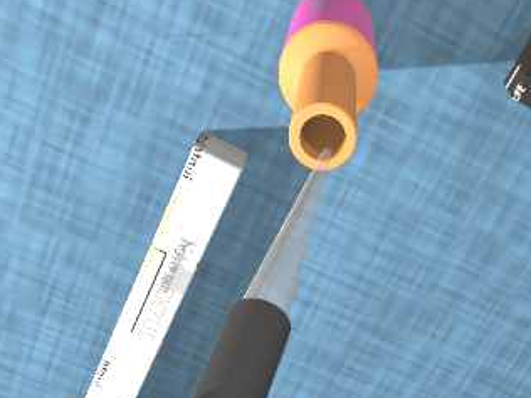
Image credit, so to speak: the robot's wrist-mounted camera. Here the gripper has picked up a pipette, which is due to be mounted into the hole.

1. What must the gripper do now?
Tilt the pipette's back end 10° to the right and 18° toward the viewer, pivoting on its tip. Shift the pipette 1.2 mm to the left and 1.5 mm toward the viewer. Then guide it straight in.
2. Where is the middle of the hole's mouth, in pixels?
[322, 137]
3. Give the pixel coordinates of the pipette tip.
[327, 151]
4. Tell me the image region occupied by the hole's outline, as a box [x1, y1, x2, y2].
[299, 114, 346, 160]
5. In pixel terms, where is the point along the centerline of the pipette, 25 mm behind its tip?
[297, 227]
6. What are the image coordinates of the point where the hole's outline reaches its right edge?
[346, 140]
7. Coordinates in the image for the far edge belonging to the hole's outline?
[321, 160]
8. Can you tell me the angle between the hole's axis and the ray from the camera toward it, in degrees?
17°
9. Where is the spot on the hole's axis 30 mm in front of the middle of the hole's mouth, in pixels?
[318, 187]
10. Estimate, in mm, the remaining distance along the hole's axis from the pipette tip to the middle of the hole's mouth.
4.0 mm
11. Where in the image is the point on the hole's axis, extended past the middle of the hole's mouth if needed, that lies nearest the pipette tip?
[322, 143]
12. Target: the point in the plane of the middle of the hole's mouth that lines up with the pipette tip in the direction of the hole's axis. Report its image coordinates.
[327, 145]
